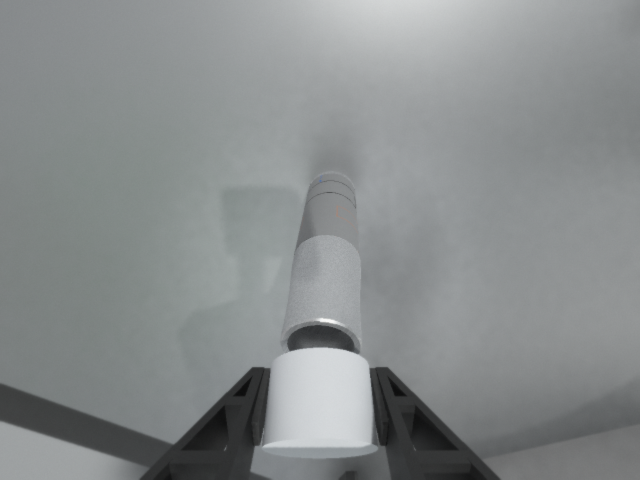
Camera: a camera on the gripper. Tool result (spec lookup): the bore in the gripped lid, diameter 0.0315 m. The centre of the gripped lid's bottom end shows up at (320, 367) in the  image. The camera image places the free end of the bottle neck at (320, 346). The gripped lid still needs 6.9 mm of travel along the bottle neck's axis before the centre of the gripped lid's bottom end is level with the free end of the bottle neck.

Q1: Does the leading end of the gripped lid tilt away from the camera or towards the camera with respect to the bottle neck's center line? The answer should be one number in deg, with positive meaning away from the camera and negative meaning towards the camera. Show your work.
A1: If it were straight, the gripped lid would be seen about 60° from end-on
It's seen about 70° from end-on
Its rear end leans 70 - 60 = 10° away from the camera, so its leading end points towards the camera
=> -10

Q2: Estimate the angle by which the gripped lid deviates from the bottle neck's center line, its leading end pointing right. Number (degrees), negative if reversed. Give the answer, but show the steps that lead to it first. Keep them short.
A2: Leading end at (320, 367)
20 mm back along its center line: (320, 434)
If it were straight, that would be at (315, 430)
The difference has a component of 4.7 px right
At about 3.31 px/mm, that's 4.7 / 3.31 = 1.4 mm
Its rear end leans asin(1.4 / 20) = 4° that way, so its leading end points left
=> -4

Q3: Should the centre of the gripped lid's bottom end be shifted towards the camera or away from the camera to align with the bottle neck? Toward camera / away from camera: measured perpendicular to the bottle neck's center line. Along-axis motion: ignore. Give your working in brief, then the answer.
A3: Leading end at (320, 367), bottle neck at (320, 346)
Gap along the axis ≈ 6.9 mm
Pushed straight on, it lands at (321, 350)
Its miss has a component of 3.5 px away from the camera
Scale that way ≈ 1.58 px/mm
Offset = 3.5 / 1.58 = 2.2 mm
=> towards
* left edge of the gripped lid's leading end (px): (271, 367)
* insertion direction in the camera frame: [0.07, -0.59, 0.81]
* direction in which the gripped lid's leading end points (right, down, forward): [0.00, -0.72, 0.69]
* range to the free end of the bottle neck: 11.3 cm
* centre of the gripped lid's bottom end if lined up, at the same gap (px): (319, 364)
